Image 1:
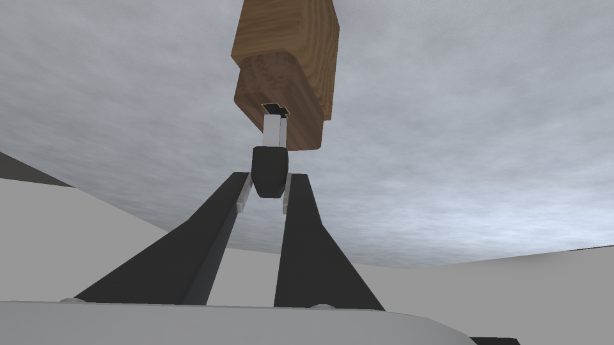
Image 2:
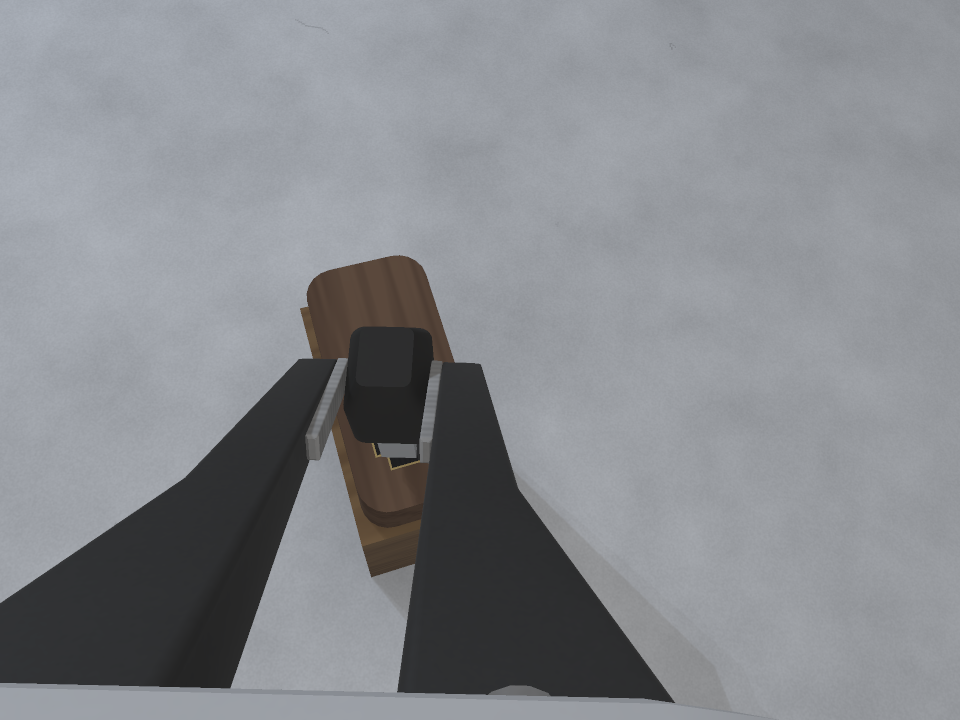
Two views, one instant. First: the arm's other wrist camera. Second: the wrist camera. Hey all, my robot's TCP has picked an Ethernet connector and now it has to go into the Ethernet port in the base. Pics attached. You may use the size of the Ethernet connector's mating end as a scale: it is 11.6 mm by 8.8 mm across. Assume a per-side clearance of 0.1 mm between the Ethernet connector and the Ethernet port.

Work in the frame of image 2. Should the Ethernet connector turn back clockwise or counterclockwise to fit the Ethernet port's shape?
counterclockwise

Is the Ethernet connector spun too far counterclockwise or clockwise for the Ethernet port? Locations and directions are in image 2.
Clockwise

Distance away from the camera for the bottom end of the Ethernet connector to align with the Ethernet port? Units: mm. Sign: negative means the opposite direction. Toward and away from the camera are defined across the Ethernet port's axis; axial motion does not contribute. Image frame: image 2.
0.0

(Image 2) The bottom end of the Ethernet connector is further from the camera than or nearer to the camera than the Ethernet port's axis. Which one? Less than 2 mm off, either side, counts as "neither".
neither

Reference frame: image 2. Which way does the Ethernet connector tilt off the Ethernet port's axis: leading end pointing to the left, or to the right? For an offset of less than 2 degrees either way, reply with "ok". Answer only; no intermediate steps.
right

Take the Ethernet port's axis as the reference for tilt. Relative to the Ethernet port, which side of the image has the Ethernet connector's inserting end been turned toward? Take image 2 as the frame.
Right

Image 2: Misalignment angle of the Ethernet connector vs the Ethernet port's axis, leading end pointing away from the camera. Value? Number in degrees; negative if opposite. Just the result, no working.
-4
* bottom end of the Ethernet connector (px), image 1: [273, 120]
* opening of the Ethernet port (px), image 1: [275, 111]
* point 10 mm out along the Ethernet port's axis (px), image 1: [271, 131]
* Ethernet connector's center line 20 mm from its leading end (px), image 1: [271, 164]
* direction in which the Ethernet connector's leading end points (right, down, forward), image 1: [0.02, -0.96, 0.28]
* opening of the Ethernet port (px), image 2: [401, 435]
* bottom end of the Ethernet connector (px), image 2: [401, 429]
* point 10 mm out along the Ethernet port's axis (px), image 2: [401, 421]
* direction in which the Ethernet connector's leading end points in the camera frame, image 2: [-0.02, 0.43, 0.90]
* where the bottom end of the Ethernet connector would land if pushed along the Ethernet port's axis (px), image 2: [400, 435]
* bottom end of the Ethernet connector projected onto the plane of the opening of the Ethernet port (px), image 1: [275, 111]

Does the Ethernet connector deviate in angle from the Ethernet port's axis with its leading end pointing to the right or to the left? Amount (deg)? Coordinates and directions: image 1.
6 degrees left

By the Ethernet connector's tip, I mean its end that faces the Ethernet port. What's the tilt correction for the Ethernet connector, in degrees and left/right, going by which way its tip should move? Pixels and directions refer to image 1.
6° right
